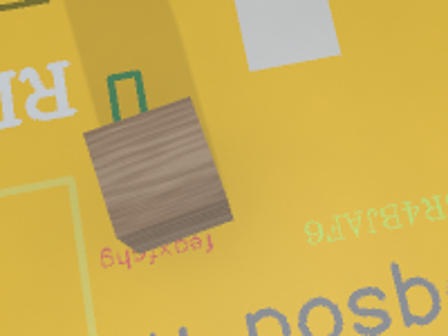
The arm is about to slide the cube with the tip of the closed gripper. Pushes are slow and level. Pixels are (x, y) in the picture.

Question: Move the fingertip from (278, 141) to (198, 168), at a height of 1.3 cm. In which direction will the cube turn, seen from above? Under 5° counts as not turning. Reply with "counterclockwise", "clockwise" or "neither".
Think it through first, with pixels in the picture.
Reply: In the picture, it goes mostly left.
The center of mass is at (163, 179).
The push's line passes through the center of mass.
Pushing left, through the center of mass, slides it with almost no turn.
Answer: neither
